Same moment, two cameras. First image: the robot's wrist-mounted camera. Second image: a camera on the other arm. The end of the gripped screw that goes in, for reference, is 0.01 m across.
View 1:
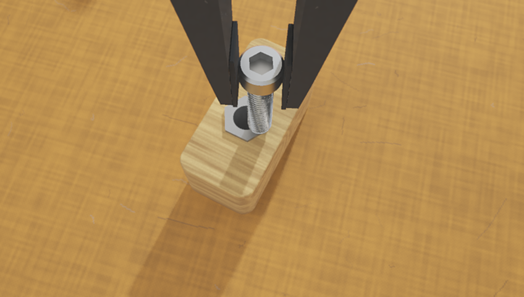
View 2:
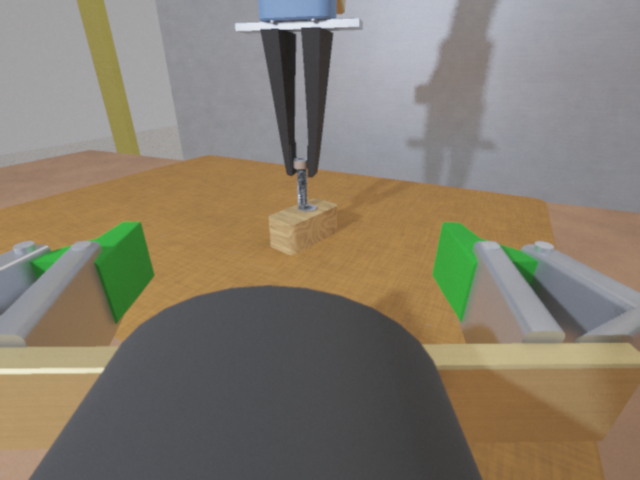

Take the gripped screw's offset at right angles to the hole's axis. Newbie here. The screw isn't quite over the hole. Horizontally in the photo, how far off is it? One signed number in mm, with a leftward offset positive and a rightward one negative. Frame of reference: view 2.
+4.6 mm

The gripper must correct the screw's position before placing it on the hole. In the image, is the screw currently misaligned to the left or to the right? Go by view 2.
To the left

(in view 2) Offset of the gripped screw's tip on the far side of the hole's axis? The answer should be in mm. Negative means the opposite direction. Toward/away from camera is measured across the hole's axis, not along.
4.8

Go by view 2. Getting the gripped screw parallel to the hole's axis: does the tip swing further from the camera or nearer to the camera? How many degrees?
nearer, 1°
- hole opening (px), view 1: (246, 117)
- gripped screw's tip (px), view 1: (259, 123)
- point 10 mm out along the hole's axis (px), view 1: (245, 107)
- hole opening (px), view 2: (307, 207)
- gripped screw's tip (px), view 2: (302, 204)
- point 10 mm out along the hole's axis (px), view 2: (307, 198)
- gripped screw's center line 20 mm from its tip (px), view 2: (302, 186)
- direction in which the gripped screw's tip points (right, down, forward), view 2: [0.00, 0.89, 0.46]
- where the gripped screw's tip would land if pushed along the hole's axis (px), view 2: (302, 205)
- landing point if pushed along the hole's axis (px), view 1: (259, 124)

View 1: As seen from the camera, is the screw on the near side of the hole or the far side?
near

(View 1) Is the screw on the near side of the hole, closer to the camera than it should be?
Yes
